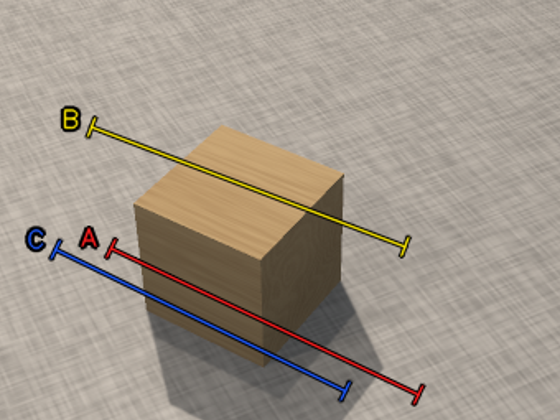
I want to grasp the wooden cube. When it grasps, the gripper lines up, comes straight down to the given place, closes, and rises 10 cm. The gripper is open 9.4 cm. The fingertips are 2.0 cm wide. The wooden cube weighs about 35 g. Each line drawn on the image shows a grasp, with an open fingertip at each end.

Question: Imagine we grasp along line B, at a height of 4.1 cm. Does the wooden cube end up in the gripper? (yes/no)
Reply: no
